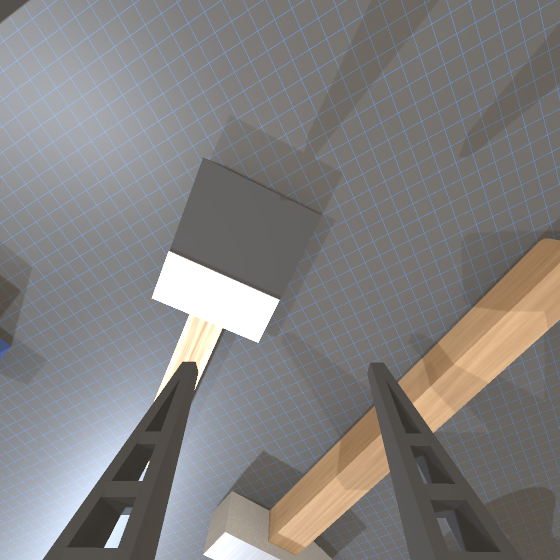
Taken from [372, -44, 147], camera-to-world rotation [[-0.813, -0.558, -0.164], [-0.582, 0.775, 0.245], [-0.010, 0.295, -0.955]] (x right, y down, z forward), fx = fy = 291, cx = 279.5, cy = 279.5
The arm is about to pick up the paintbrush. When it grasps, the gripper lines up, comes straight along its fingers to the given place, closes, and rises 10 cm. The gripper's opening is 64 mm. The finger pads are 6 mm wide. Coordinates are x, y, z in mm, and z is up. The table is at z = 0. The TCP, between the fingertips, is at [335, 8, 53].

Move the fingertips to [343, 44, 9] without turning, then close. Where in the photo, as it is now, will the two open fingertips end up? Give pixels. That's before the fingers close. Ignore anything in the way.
[173, 359] and [291, 359]

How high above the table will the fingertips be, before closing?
9 mm

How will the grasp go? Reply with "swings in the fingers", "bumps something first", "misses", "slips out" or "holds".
bumps something first

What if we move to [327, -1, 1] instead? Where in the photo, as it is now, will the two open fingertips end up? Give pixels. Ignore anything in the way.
[245, 308] and [364, 308]

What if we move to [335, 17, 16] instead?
[208, 337] and [335, 338]
